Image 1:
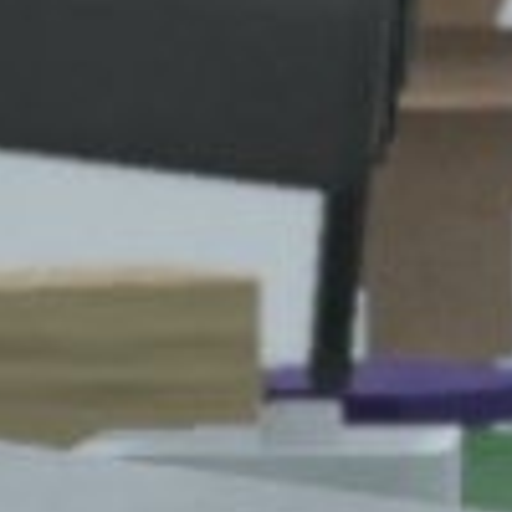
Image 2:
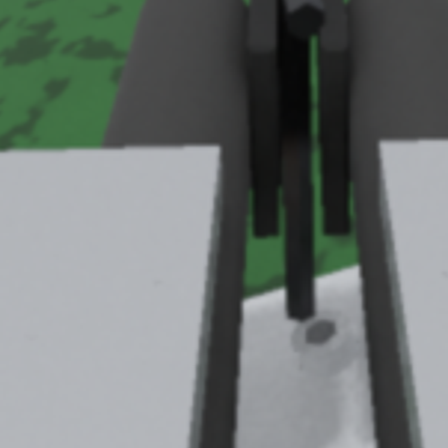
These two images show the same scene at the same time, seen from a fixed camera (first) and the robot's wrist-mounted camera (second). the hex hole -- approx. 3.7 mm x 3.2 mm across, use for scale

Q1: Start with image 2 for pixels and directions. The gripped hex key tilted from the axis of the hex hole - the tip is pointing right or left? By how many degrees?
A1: Left, 18°
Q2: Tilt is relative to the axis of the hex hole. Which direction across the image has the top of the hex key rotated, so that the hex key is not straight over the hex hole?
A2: Right
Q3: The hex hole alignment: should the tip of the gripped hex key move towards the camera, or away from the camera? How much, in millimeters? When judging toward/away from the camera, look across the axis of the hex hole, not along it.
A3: Towards, 2.3 mm
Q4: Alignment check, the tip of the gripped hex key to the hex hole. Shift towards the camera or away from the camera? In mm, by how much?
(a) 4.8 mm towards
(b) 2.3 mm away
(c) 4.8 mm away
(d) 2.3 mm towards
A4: d
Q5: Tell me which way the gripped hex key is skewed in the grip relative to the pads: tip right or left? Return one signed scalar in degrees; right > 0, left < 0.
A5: 0
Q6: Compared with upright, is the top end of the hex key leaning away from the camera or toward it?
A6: away
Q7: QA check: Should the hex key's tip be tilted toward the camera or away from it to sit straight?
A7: The tip should be tilted 4° away from the camera.
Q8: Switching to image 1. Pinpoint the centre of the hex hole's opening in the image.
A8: (299, 405)
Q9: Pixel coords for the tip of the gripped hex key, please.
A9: (328, 387)
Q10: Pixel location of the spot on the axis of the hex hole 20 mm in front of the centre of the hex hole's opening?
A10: (294, 133)
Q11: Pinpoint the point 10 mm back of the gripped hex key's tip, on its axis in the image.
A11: (339, 261)
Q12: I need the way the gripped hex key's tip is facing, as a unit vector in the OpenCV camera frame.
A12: [-0.09, 0.86, 0.49]
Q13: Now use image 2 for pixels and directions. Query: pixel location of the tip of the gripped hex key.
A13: (300, 314)
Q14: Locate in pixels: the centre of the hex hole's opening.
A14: (320, 332)
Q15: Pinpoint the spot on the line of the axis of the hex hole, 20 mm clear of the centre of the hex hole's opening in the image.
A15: (257, 177)
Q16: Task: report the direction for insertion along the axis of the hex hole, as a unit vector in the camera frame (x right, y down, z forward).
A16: [0.28, 0.85, 0.44]
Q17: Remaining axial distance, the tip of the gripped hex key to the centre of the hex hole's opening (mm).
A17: 1.2 mm
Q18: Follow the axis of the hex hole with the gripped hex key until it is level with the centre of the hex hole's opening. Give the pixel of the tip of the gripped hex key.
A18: (303, 322)
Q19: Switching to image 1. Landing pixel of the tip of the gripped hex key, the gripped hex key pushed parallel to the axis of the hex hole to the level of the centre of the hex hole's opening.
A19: (328, 403)
